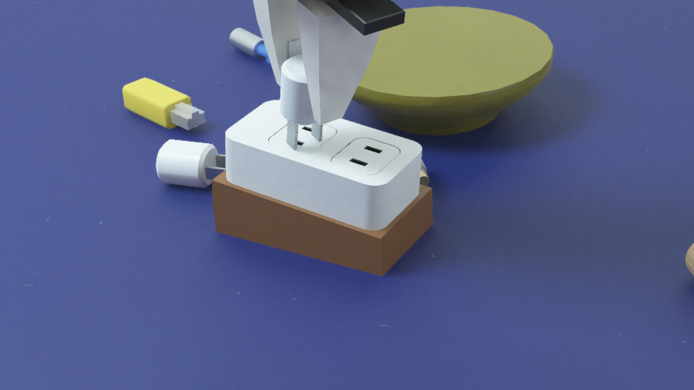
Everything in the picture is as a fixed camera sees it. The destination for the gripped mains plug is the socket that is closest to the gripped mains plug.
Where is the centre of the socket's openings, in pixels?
(303, 135)
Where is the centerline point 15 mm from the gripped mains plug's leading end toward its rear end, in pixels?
(305, 114)
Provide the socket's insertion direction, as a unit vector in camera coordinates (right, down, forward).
[-0.03, 0.84, 0.53]
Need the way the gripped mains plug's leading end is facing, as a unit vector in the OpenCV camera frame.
[-0.07, 0.77, 0.64]
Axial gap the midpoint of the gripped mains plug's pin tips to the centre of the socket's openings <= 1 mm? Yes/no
yes
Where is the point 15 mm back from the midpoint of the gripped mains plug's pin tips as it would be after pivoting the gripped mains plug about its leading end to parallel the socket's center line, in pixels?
(304, 112)
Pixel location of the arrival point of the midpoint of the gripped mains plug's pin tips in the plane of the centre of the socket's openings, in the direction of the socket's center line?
(304, 143)
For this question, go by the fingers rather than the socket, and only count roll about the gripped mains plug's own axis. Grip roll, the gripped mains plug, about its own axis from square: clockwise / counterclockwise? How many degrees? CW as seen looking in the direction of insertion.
0°
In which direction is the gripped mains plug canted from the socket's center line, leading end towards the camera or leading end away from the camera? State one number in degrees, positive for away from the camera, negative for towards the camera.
+7
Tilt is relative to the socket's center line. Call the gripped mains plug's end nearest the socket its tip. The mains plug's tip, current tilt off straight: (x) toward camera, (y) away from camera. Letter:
y
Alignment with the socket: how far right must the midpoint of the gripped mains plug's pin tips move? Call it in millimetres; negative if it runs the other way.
-0.5
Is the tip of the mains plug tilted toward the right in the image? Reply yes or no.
no
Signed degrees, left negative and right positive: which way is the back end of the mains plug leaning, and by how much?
+2°
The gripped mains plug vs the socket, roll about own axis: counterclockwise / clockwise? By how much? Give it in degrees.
26° clockwise
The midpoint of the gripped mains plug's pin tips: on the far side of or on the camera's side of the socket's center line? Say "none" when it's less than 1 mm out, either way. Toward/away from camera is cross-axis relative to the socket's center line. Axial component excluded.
camera's side
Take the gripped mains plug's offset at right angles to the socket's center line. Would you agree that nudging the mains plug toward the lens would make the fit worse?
Yes
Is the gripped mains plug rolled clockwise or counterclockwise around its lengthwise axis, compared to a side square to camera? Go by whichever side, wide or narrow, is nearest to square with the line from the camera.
counterclockwise
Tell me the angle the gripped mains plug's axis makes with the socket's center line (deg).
8
